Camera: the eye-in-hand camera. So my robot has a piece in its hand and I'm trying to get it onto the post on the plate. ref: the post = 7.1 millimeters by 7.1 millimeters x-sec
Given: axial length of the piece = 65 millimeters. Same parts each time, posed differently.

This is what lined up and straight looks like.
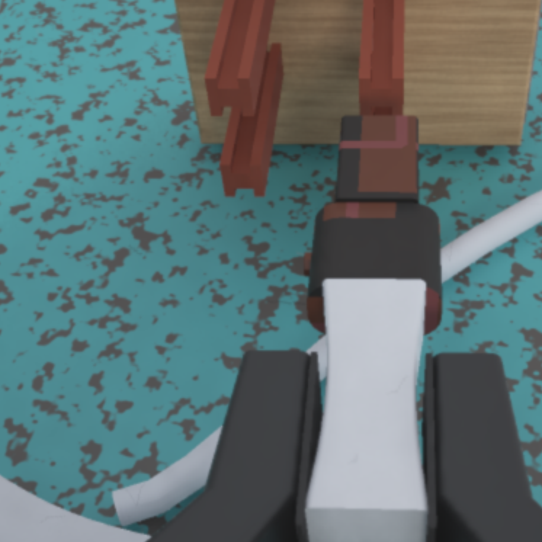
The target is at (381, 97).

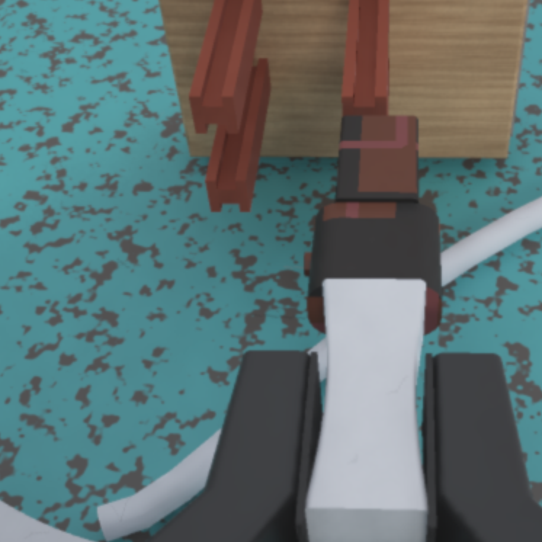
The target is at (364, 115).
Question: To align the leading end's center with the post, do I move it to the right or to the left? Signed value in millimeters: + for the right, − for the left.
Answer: -3
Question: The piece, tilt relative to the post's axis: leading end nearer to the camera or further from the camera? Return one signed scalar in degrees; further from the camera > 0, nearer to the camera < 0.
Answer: 0
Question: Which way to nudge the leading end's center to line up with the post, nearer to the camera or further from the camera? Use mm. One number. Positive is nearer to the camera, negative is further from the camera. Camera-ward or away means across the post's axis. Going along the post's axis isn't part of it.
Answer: -3
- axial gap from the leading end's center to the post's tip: 11 mm

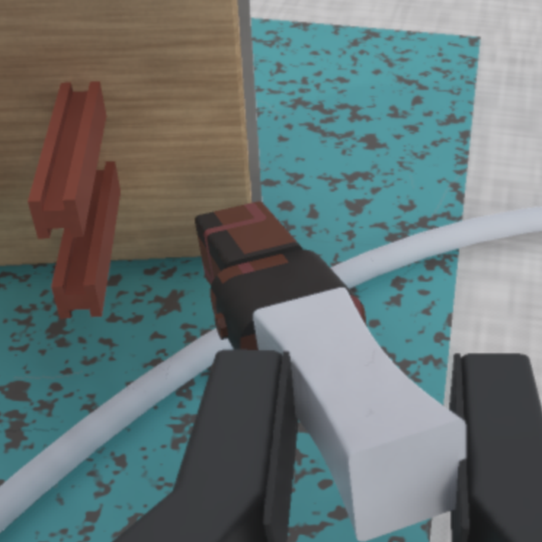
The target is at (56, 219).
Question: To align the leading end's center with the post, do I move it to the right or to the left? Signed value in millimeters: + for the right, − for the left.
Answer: -27
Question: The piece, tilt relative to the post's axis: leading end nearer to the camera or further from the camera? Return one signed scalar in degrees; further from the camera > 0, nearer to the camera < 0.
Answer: 17
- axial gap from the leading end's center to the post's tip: 4 mm

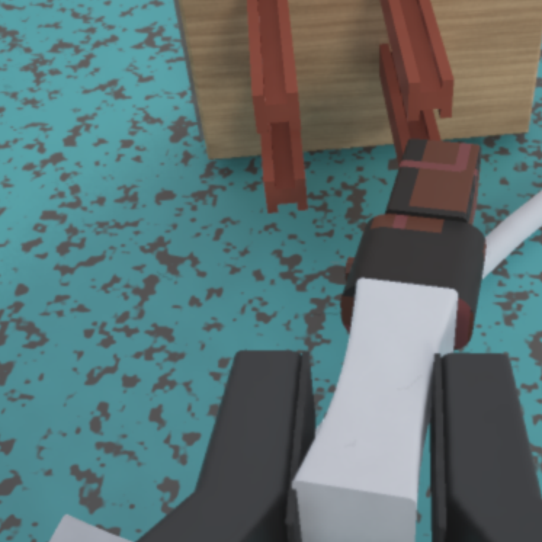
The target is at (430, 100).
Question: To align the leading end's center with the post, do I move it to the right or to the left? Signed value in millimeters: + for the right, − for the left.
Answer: 1
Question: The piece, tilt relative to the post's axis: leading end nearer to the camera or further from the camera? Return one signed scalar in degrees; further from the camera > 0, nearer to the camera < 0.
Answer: 11
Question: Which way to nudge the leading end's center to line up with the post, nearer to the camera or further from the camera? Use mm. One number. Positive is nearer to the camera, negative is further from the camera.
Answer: 4
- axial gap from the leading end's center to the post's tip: 12 mm

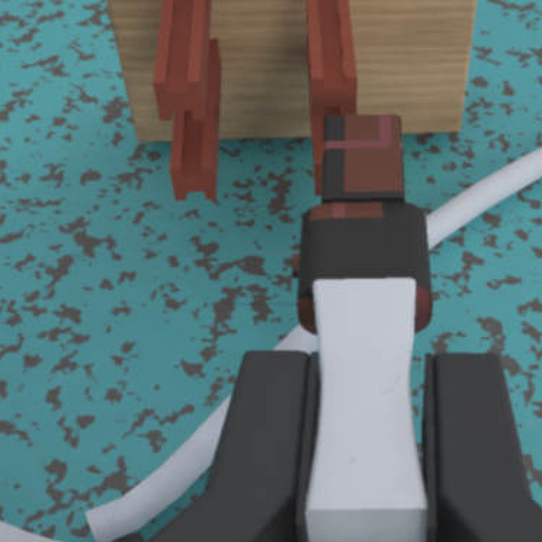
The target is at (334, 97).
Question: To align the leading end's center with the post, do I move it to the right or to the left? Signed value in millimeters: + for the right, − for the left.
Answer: -4
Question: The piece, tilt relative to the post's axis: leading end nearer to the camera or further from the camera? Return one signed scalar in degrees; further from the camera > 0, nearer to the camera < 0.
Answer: 2
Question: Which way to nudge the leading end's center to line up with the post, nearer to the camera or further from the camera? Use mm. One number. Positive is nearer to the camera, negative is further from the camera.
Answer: 1
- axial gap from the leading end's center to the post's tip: 12 mm

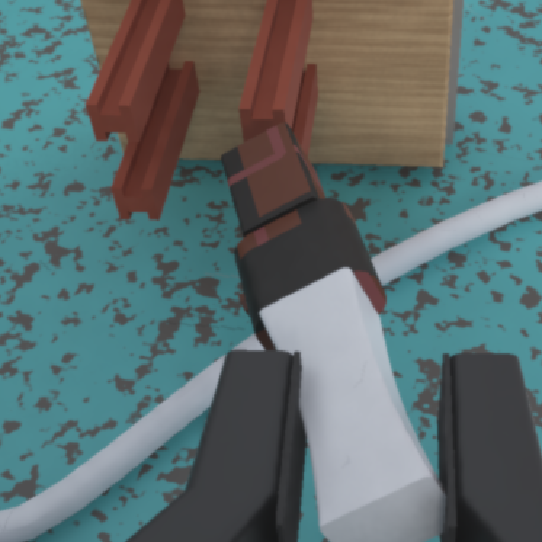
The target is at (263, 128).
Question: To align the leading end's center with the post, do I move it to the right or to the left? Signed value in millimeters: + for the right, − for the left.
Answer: -2
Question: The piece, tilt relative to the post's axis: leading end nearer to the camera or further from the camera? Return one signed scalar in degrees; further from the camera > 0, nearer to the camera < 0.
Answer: 9
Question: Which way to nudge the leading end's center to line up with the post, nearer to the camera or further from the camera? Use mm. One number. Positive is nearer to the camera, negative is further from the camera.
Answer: -1
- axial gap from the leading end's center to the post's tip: 9 mm

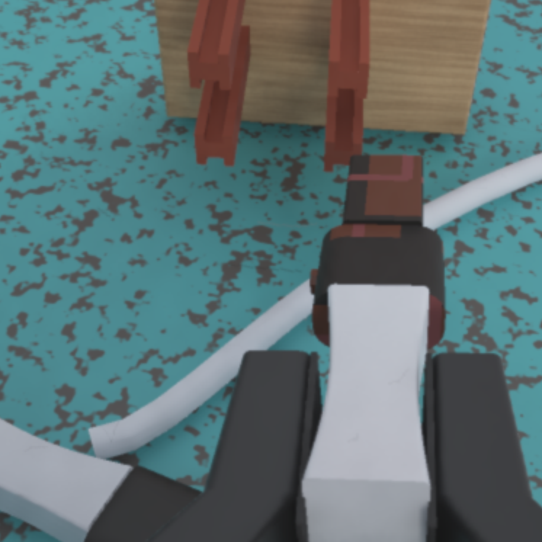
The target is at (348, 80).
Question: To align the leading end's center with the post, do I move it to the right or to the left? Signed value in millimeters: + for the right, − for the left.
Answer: -6
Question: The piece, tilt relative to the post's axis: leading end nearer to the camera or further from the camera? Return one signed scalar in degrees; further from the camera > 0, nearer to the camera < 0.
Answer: 10
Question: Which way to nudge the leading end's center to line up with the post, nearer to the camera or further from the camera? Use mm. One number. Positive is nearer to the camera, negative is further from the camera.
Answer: 1
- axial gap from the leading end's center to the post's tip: 28 mm

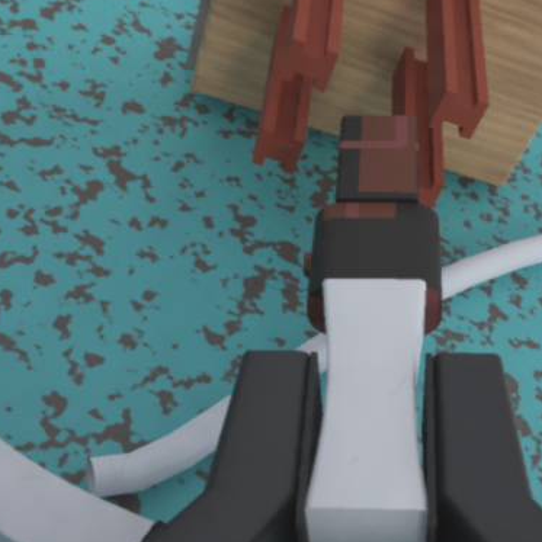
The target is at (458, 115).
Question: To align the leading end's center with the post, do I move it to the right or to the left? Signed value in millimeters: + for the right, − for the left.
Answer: 12
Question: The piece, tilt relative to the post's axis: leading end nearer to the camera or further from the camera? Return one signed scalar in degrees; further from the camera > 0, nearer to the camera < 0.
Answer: 0
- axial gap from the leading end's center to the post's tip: 7 mm
